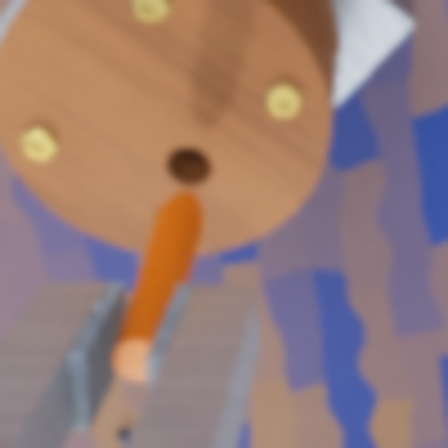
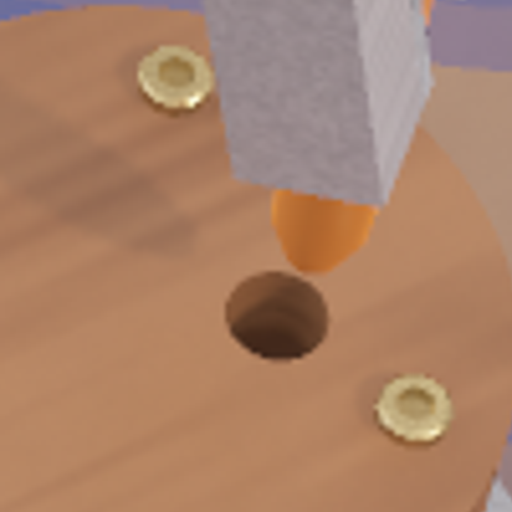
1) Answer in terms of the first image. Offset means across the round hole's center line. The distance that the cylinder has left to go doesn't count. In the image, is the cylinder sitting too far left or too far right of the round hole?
Right
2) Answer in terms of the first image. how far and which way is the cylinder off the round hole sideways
1.3 mm right
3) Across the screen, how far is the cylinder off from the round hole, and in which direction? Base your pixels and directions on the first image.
1.3 mm to the right
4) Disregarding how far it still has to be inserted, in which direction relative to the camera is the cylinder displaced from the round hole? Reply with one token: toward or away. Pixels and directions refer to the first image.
away
